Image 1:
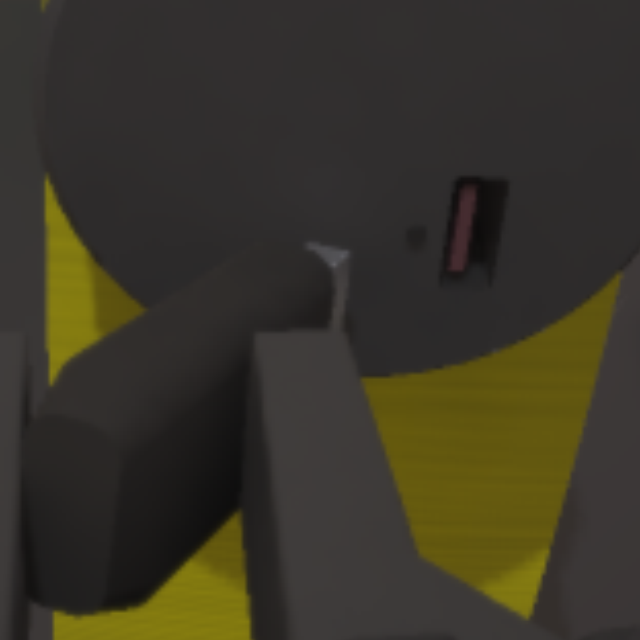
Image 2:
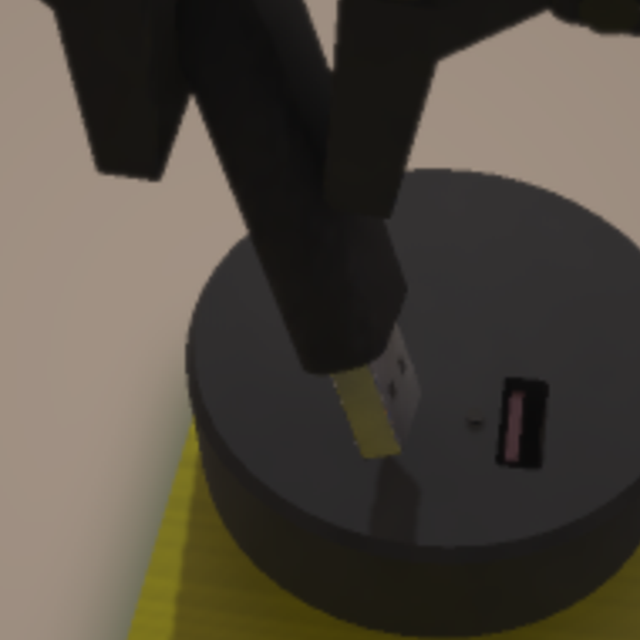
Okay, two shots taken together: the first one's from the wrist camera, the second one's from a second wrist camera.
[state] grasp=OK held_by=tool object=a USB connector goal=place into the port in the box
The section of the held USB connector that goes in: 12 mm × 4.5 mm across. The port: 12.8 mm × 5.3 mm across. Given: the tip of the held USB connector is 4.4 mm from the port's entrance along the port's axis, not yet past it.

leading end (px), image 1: (321, 308)
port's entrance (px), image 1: (473, 235)
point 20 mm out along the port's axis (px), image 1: (500, 372)
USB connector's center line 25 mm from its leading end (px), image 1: (221, 391)
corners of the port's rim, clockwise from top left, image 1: (454, 176), (510, 178), (491, 290), (437, 289)
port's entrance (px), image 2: (523, 422)
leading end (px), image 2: (393, 426)
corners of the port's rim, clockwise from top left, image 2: (504, 375), (549, 381), (542, 471), (494, 465)
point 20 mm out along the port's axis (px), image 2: (541, 300)
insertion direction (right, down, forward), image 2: [0.07, 0.64, 0.77]
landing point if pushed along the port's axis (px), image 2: (393, 449)
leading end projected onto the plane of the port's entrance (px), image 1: (320, 280)
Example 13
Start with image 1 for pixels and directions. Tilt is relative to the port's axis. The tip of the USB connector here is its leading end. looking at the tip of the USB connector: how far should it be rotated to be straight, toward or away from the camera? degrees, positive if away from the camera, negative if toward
-24°
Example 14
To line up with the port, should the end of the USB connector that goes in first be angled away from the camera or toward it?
toward
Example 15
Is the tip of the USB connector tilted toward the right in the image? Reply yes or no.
yes
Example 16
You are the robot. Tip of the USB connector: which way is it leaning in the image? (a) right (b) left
a
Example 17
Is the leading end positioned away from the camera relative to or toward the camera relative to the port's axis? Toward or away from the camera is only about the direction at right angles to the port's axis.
away
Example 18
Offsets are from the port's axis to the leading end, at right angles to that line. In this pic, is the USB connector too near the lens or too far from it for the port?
Too far
